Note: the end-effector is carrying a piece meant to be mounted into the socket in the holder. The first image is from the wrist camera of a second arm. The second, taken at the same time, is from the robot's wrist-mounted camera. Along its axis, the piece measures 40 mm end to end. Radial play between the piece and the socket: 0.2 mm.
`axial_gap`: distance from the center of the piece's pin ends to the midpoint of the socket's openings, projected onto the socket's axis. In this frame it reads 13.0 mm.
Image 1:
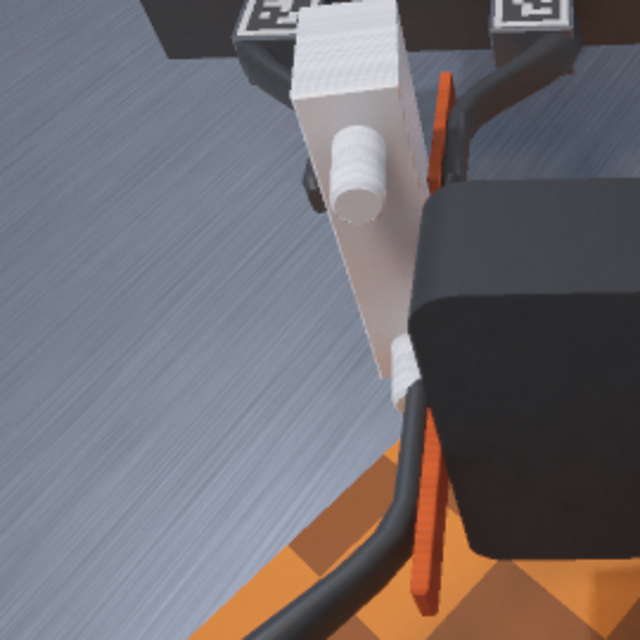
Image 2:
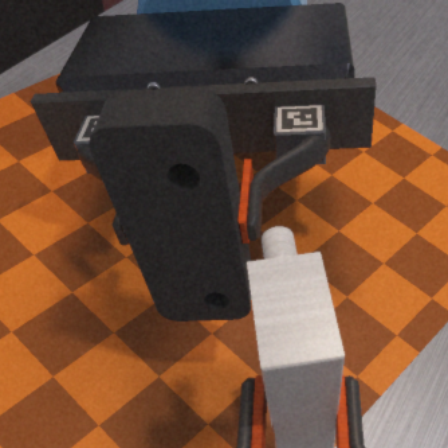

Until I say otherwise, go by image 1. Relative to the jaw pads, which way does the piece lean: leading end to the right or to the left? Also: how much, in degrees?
9° right
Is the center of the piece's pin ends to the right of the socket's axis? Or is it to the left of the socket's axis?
Left
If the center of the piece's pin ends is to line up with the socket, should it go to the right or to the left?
Right
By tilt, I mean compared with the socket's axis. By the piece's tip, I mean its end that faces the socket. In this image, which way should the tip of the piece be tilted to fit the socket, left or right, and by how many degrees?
Left, 8 degrees
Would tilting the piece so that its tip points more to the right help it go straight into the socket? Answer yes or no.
no
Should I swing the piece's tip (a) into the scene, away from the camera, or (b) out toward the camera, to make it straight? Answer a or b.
a
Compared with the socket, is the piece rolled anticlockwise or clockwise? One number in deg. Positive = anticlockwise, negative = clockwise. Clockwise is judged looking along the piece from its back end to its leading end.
-1
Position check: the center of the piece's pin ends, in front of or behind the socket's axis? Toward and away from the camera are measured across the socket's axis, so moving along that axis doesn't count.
Behind
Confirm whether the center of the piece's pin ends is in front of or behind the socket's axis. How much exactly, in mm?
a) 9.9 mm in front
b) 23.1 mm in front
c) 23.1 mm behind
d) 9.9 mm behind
d
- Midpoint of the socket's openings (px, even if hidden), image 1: (528, 363)
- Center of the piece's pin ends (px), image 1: (389, 317)
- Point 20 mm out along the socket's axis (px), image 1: (530, 255)
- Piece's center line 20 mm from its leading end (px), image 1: (388, 231)
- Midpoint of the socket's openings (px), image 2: (202, 247)
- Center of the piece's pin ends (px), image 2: (281, 293)
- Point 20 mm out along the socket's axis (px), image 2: (193, 301)
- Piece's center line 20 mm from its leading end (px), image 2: (292, 356)
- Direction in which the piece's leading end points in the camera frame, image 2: [-0.15, -0.84, 0.53]
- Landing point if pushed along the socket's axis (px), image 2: (282, 260)
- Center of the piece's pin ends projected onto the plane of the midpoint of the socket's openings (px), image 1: (379, 388)
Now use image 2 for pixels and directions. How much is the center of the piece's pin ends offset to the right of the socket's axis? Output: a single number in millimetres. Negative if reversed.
23.3
